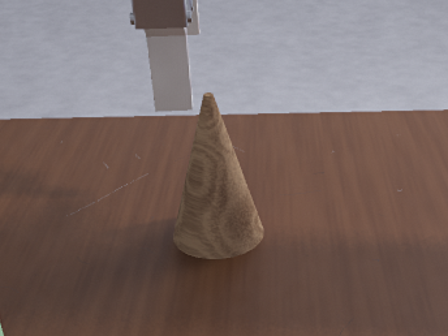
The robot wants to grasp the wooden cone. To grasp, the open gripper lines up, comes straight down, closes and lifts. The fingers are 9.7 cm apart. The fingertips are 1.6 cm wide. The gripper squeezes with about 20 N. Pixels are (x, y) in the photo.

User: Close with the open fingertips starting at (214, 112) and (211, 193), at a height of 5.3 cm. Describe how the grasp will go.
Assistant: It's held firmly, and lifts cleanly.
